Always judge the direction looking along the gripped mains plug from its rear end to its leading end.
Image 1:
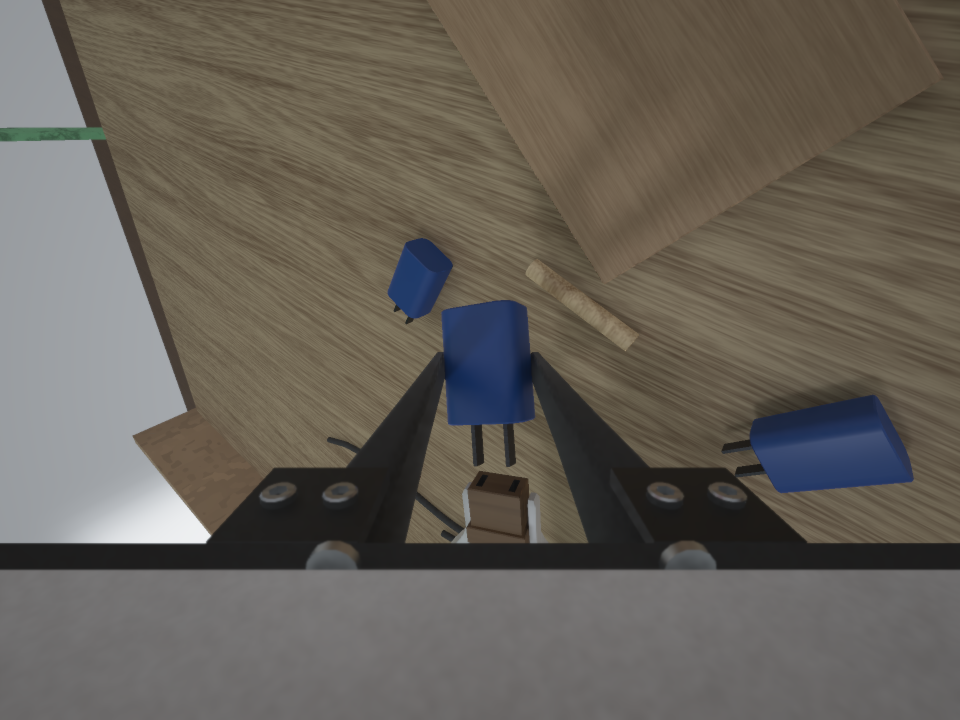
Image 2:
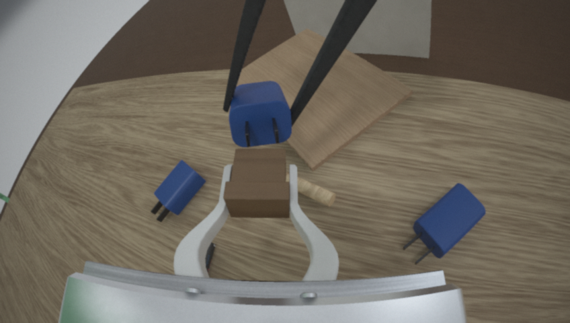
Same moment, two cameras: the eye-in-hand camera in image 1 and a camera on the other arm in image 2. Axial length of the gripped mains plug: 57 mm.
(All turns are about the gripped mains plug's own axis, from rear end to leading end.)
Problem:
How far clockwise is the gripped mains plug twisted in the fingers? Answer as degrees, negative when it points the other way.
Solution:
+25.2

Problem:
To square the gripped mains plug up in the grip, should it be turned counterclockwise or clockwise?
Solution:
Counterclockwise
